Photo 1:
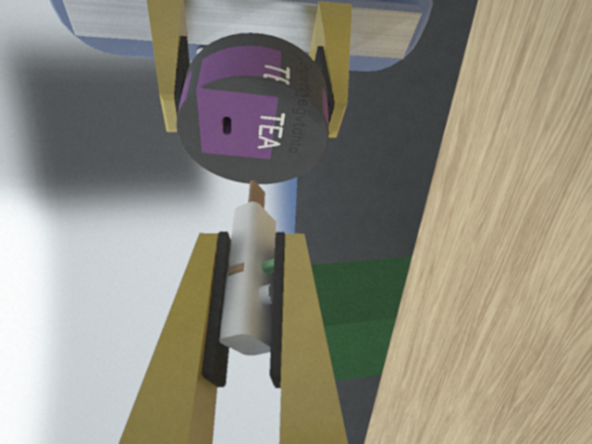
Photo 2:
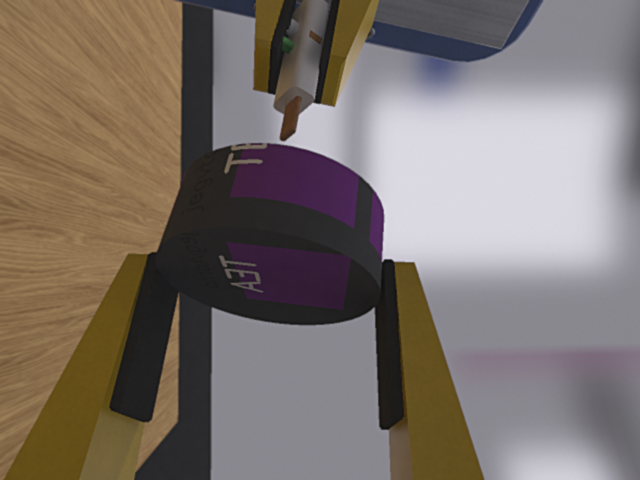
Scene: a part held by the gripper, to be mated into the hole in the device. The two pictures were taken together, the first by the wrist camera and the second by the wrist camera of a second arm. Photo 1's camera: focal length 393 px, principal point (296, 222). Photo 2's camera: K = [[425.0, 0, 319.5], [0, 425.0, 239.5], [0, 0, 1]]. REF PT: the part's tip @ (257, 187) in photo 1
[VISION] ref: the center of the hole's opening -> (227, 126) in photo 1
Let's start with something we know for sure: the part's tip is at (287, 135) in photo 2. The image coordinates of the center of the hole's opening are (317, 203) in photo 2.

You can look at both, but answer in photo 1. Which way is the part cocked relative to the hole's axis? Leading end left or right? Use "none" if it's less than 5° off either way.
none
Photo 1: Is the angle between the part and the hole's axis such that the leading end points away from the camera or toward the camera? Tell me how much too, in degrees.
away, 6°
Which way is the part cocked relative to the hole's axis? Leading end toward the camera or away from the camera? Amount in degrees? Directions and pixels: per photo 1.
away, 6°
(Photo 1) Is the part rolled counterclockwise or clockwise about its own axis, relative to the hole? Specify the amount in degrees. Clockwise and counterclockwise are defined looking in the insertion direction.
counterclockwise, 37°
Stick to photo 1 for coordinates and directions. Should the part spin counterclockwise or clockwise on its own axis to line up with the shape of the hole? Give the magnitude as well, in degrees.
clockwise, 37°
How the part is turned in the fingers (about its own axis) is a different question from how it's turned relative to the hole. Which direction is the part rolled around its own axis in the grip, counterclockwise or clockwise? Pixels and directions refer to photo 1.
counterclockwise
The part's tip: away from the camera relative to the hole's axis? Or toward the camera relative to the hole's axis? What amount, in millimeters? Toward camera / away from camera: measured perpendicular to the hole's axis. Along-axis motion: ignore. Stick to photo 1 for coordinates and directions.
away, 0.7 mm
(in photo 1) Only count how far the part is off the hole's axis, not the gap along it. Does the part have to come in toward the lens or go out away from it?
in
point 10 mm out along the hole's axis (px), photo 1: (223, 156)
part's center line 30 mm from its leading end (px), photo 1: (249, 307)
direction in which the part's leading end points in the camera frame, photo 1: [-0.01, -0.79, 0.62]
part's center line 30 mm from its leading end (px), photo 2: (306, 33)
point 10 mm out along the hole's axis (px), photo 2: (324, 162)
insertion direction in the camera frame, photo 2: [-0.12, 0.86, -0.50]
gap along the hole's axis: 17.2 mm
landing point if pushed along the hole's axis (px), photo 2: (272, 202)
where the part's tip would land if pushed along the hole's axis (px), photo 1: (261, 132)
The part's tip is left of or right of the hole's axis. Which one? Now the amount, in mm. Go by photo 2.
left, 8.3 mm
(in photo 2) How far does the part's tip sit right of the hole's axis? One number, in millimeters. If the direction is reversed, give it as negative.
-8.3
